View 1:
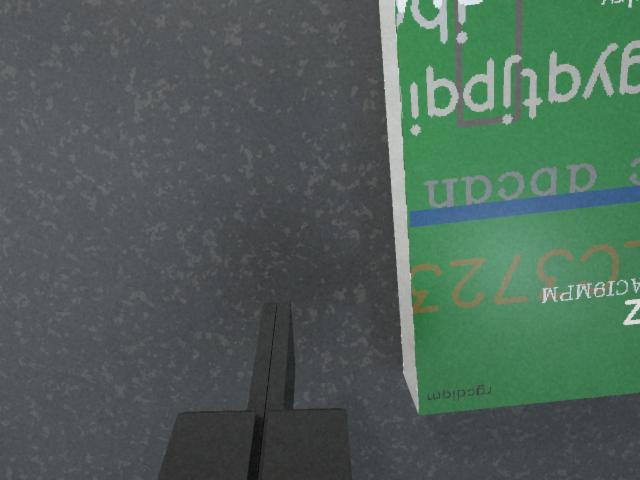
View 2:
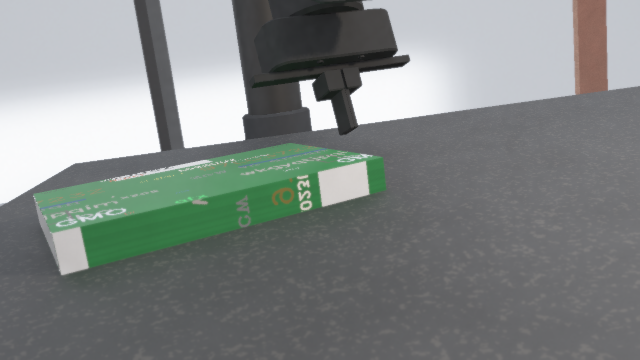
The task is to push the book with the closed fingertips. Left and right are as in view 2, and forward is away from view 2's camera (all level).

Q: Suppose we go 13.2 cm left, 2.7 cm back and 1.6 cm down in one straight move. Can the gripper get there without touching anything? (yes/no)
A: no
